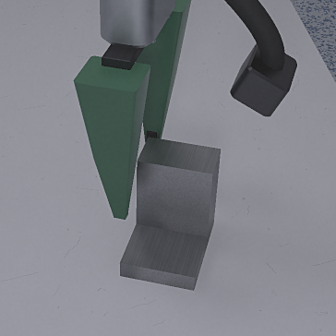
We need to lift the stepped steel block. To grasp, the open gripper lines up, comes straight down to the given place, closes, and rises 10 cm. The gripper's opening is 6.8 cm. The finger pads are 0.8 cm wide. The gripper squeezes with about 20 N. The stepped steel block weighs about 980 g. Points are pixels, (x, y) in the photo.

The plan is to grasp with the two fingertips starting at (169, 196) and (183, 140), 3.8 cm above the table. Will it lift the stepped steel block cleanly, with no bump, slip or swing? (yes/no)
no
